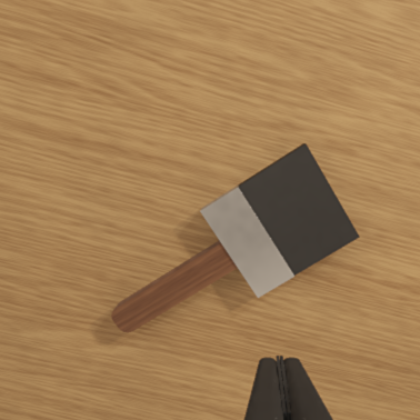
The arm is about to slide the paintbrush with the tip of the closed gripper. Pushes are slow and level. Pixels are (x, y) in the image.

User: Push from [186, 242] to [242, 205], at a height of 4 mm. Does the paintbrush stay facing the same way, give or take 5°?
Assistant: No.
